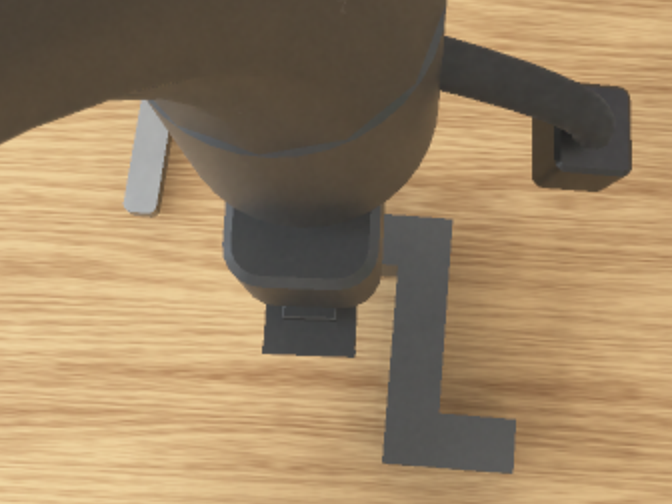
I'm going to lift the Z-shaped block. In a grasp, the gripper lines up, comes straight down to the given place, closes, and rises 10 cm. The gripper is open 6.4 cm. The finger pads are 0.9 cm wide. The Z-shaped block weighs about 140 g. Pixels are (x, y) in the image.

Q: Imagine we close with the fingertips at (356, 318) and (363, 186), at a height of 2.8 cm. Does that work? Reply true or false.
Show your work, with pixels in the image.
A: Way in: clear.
The fingers overlap it by 0.7 cm from their tips.
Width at the pads: 2.3 cm
Once gripped, the pads press on it head-on.
Weight: about 140 g
Center of mass: (418, 342), 5.4 cm horizontally from the middle of where it's gripped
The pads can hold that.
Answer: true
